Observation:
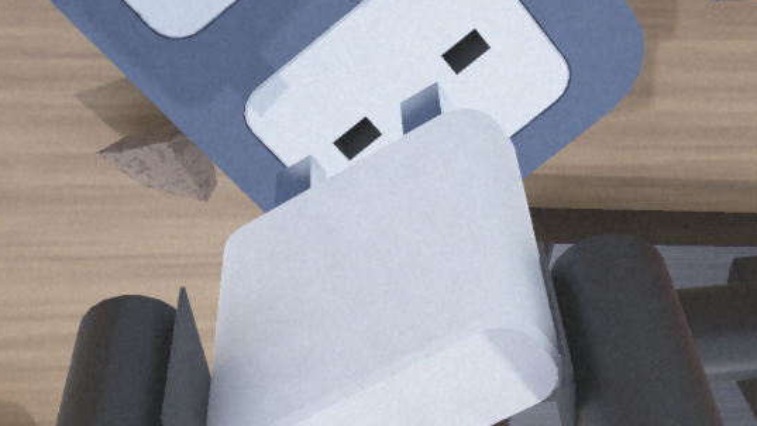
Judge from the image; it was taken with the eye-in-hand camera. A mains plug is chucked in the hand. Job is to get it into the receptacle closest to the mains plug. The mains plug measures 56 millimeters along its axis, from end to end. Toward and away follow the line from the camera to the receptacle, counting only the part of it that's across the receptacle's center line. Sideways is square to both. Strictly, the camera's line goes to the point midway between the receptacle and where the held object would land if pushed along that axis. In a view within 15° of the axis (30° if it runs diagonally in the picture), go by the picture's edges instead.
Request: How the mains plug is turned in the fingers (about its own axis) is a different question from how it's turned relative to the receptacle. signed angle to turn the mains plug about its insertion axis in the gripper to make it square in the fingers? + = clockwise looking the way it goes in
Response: +26°
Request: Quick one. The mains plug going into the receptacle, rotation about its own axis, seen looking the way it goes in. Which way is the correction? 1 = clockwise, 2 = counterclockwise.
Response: 2
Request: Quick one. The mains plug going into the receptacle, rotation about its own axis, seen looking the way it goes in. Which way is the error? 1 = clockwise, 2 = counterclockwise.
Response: 1
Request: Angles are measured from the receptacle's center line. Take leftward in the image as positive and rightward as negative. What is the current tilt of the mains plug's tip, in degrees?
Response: -14°
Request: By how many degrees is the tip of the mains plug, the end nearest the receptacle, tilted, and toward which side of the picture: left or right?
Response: 14° to the right
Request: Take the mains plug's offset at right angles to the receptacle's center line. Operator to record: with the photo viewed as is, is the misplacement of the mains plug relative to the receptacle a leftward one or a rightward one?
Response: Leftward
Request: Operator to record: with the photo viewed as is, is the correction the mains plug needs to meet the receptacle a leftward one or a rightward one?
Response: Rightward
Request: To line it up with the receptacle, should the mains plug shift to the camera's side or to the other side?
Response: the other side
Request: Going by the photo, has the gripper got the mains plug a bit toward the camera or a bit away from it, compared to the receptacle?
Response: A bit toward the camera, 5.9 mm.
